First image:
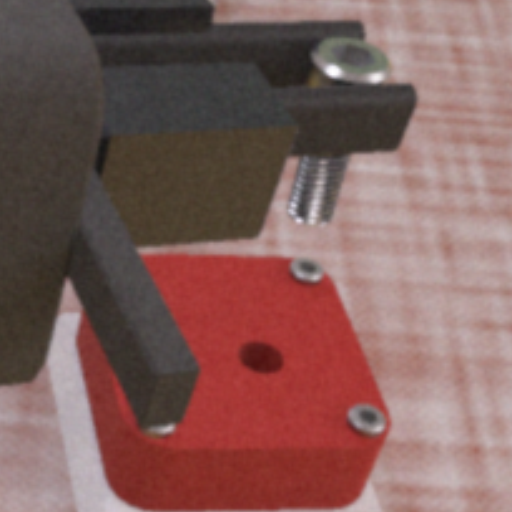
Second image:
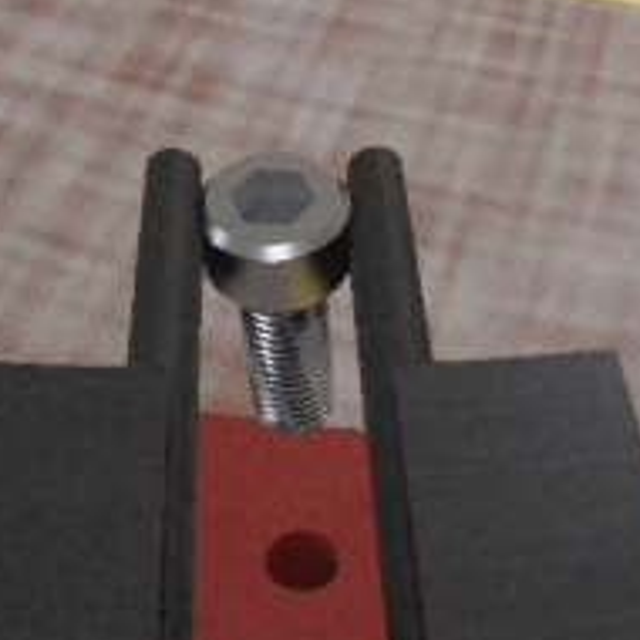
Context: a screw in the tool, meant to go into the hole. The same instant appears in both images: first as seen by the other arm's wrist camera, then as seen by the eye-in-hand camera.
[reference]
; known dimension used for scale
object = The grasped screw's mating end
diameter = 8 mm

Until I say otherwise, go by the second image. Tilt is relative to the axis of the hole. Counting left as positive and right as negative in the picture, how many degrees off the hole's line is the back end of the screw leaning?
1.7°

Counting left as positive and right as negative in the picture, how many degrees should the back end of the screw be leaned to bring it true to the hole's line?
-1.7°
